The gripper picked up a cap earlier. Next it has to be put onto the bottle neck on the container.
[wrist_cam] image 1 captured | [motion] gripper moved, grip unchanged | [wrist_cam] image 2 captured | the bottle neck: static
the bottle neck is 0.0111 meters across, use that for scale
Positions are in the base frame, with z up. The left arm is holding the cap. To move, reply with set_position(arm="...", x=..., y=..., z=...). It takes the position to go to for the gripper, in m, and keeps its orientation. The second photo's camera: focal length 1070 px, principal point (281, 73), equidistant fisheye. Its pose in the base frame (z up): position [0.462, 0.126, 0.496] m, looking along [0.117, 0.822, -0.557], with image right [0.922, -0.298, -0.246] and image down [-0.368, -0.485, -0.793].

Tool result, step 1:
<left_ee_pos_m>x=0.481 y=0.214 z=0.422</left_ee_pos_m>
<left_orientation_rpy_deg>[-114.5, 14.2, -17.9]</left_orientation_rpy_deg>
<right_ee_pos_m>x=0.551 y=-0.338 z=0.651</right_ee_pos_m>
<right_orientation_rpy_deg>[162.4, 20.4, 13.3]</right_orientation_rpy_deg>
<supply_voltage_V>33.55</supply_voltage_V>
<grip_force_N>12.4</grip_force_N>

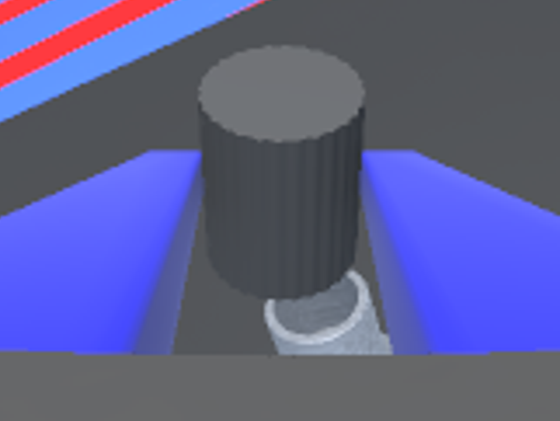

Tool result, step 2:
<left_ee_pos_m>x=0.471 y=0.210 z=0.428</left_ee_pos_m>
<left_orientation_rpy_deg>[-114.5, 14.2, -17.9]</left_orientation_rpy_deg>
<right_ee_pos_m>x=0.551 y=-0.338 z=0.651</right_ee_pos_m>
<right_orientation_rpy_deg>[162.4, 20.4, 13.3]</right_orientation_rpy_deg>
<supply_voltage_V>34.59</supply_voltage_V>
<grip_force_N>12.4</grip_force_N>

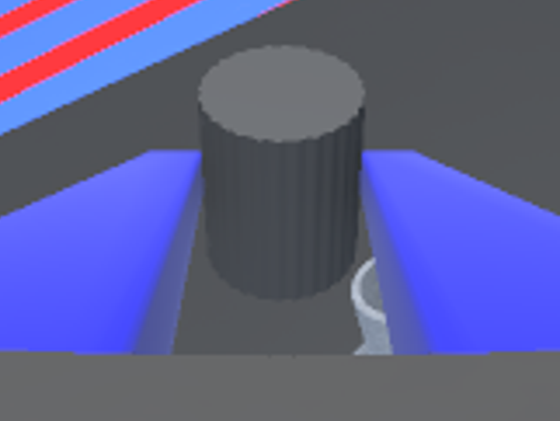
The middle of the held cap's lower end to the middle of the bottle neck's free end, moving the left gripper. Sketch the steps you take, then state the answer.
Now at x=0.471 y=0.210 z=0.428
Move by x=0.011 y=-0.003 z=-0.009
x: 0.471 + 0.011 = 0.482
y: 0.210 - 0.003 = 0.207
z: 0.428 - 0.009 = 0.419
Answer: set_position(arm="left", x=0.482, y=0.207, z=0.419)
